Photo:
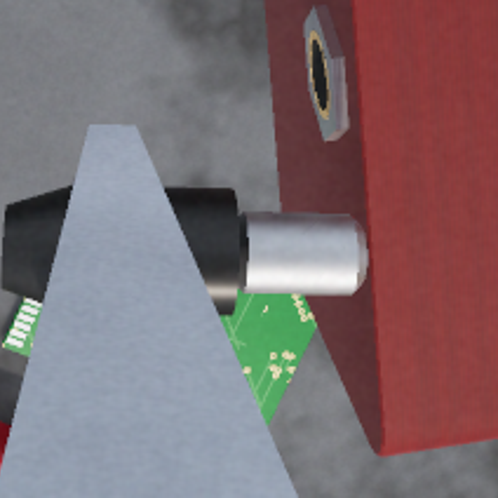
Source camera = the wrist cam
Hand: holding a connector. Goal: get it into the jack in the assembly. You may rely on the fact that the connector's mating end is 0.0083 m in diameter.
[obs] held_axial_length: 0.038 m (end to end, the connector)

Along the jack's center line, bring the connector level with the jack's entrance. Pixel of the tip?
(366, 253)

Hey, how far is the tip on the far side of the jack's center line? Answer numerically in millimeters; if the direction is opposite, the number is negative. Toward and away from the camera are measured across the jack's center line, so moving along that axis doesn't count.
-11.6

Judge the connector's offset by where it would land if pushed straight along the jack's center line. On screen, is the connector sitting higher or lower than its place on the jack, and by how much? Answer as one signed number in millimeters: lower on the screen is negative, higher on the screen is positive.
-20.1 mm

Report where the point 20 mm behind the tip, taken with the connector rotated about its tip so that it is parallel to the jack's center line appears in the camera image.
(176, 280)

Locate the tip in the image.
(361, 254)

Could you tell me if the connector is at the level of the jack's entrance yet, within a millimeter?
Yes

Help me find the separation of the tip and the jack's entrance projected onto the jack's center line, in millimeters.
0.6

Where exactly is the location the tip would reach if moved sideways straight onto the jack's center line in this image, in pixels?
(314, 74)

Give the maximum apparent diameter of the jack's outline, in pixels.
73

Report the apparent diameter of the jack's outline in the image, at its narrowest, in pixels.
13

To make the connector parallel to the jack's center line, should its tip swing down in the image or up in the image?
Up

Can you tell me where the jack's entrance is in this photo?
(319, 74)

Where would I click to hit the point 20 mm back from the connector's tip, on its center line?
(175, 250)

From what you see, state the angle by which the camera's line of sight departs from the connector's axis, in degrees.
78
